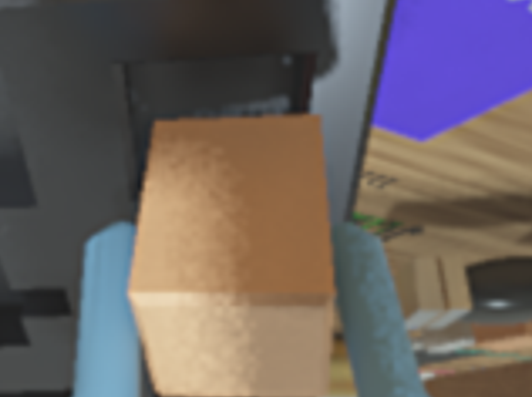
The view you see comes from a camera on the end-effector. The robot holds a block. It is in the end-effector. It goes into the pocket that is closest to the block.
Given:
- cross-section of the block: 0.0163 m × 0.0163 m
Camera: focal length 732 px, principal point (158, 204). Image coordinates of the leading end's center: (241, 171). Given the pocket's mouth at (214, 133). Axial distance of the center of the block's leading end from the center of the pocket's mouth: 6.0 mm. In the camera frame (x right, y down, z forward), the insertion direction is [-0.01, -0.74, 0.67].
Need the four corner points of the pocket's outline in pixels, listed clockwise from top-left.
(122, 70), (307, 59), (293, 187), (137, 195)

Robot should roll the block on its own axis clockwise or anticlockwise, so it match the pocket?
clockwise

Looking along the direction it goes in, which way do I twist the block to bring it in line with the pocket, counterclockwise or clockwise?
Twist it 4° clockwise.

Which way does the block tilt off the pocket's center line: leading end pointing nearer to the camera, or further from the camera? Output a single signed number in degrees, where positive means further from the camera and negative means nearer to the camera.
+1

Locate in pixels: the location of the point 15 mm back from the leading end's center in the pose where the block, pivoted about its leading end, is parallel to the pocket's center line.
(254, 284)

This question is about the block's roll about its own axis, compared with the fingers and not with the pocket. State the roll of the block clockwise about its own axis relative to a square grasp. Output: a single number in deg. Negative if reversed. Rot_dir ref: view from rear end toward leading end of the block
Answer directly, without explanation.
-8

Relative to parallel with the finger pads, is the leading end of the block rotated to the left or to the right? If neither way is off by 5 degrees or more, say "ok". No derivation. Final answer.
right

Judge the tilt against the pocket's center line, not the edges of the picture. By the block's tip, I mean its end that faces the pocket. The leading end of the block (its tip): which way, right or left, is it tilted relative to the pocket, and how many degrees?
Right, 6°

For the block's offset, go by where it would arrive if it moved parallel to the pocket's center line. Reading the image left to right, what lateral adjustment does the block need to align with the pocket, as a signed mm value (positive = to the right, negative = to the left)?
-2.4 mm

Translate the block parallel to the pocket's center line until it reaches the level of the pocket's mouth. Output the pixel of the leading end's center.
(236, 134)
